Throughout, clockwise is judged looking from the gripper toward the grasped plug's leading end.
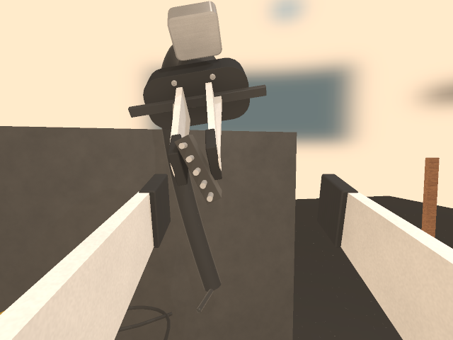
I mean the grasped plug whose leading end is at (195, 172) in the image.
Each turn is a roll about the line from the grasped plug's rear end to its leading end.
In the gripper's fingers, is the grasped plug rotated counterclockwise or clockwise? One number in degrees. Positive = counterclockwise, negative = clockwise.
-18

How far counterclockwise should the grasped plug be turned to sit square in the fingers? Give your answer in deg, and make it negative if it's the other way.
18
